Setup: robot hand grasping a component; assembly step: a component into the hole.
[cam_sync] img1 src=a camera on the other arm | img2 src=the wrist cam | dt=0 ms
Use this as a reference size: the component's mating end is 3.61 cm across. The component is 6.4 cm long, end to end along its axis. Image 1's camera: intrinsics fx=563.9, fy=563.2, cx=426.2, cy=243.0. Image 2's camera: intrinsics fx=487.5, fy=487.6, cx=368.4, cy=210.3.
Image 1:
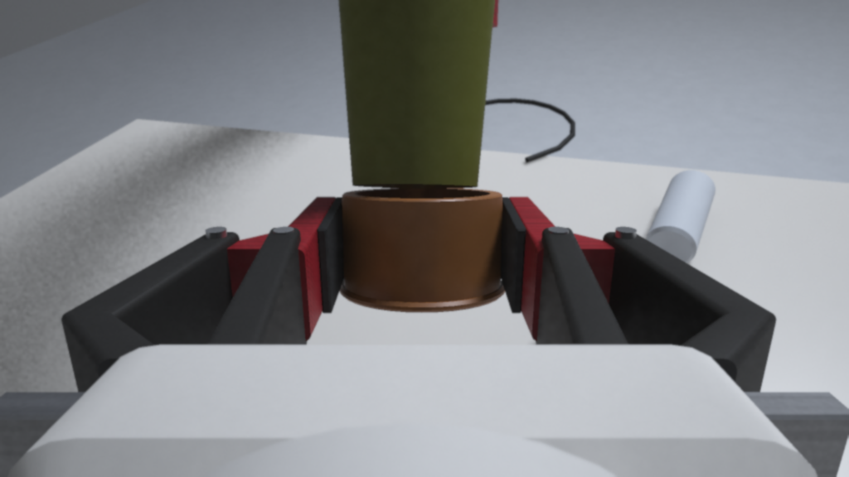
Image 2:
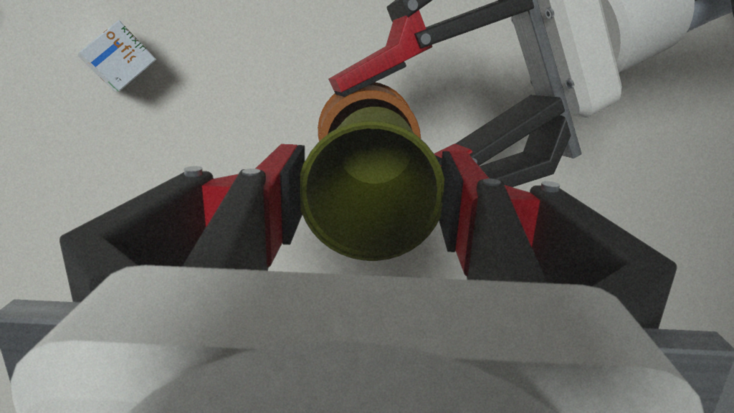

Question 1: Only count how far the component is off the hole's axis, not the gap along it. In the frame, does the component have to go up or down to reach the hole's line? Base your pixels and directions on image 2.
It has to go up in the frame.

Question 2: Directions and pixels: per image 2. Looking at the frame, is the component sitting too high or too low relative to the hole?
Too low

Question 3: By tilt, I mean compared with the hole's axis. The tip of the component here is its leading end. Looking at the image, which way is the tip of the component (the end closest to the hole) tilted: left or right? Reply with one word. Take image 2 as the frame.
right

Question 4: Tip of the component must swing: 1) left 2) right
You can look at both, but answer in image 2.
1

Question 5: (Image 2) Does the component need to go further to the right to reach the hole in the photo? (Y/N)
N

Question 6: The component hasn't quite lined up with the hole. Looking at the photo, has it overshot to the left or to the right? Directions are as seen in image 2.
It has overshot to the right.

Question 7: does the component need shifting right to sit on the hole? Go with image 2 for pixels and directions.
no

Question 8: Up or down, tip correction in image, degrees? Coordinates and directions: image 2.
Down 1.8°
